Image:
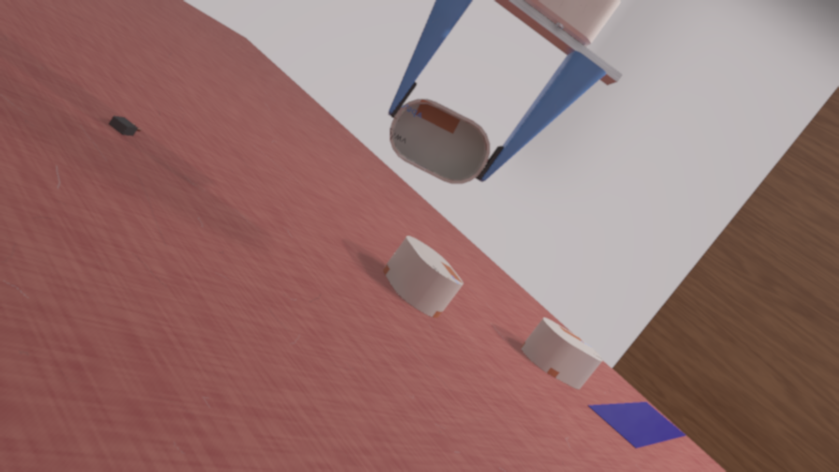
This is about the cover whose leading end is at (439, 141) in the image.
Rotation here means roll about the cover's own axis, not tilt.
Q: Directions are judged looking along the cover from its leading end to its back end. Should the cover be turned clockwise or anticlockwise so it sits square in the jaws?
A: clockwise
